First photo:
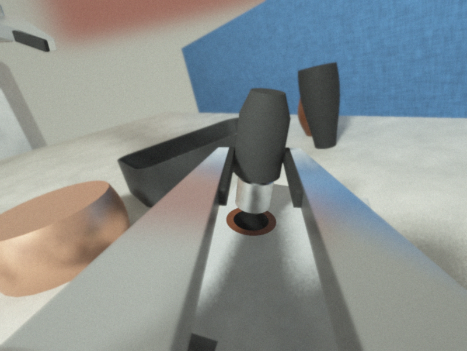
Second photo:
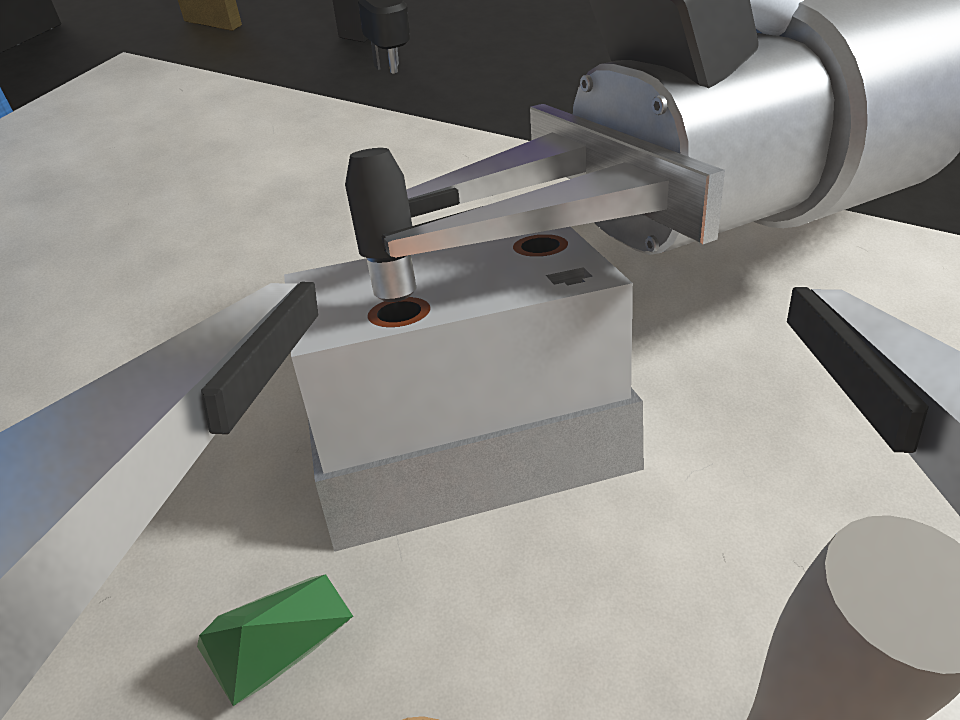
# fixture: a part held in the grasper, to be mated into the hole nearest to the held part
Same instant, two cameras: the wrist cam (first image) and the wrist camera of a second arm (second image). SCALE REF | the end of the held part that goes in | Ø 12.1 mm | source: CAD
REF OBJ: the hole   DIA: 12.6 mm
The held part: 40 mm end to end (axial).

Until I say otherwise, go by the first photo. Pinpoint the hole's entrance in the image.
(251, 219)

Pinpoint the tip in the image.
(251, 207)

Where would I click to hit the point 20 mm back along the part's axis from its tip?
(259, 154)

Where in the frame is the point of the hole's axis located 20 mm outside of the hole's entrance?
(254, 168)

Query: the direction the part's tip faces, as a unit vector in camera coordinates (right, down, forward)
[-0.09, 0.89, 0.45]

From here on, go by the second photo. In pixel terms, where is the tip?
(396, 295)

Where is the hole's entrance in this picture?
(399, 311)

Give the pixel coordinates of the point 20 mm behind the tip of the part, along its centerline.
(383, 226)

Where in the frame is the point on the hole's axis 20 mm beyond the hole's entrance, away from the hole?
(387, 245)

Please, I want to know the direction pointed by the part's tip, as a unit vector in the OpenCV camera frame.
[0.12, 0.87, 0.47]

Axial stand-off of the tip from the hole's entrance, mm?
5 mm

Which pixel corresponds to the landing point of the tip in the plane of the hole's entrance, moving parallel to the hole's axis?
(399, 311)

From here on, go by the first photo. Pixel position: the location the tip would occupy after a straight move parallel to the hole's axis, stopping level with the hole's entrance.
(251, 219)

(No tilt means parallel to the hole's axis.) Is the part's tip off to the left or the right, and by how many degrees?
The left, 3.6°
